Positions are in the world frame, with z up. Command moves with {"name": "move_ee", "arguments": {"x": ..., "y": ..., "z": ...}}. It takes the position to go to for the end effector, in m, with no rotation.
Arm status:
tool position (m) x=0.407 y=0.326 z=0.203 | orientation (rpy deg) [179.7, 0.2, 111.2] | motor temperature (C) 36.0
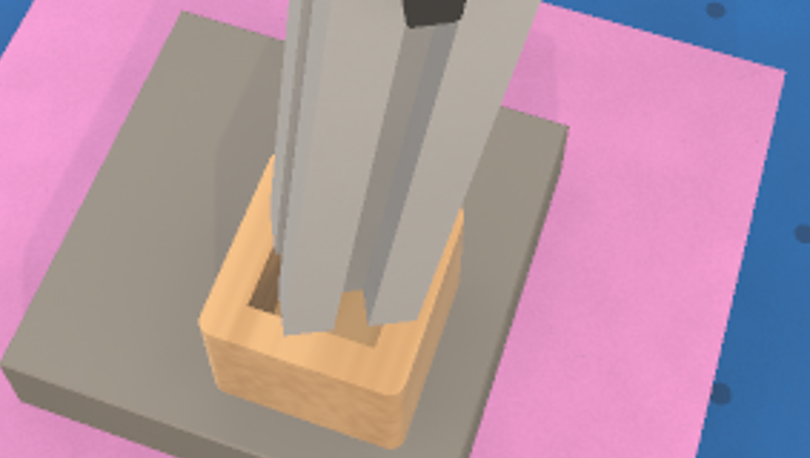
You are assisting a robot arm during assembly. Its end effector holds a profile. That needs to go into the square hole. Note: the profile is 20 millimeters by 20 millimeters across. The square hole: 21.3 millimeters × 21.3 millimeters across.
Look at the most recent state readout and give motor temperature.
36.0 C
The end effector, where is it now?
x=0.407 y=0.326 z=0.203
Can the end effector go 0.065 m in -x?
{"name": "move_ee", "arguments": {"x": 0.342, "y": 0.326, "z": 0.203}}
